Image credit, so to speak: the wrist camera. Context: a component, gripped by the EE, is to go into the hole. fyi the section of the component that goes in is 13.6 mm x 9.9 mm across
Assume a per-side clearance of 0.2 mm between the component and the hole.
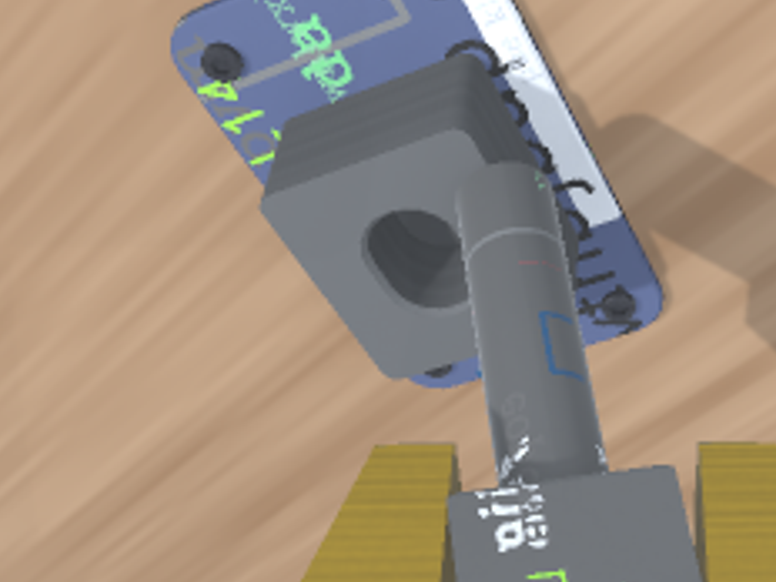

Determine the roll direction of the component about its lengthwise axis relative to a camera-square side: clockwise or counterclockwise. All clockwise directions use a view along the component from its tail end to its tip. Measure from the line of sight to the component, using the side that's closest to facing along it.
clockwise
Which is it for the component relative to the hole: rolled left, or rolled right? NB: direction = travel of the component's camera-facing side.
right
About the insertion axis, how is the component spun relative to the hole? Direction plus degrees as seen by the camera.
CW 23°
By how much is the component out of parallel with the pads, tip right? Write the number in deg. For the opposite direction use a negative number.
-9
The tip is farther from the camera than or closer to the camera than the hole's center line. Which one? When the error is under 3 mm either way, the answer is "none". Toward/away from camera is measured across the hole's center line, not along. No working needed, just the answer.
closer
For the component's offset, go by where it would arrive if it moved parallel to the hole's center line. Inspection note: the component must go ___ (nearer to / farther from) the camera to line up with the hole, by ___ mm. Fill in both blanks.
Farther from, 11.0 mm
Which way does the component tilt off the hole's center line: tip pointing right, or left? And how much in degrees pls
left, 12°
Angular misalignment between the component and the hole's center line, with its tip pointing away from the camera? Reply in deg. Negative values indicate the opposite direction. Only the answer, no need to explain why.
-7
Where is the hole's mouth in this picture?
(423,265)
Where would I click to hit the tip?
(504,203)
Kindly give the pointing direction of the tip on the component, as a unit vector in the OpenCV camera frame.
[-0.18, -0.84, 0.52]
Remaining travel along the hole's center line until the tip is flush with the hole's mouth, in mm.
1.4 mm
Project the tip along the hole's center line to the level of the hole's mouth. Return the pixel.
(505,195)
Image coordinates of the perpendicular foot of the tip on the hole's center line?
(421,273)
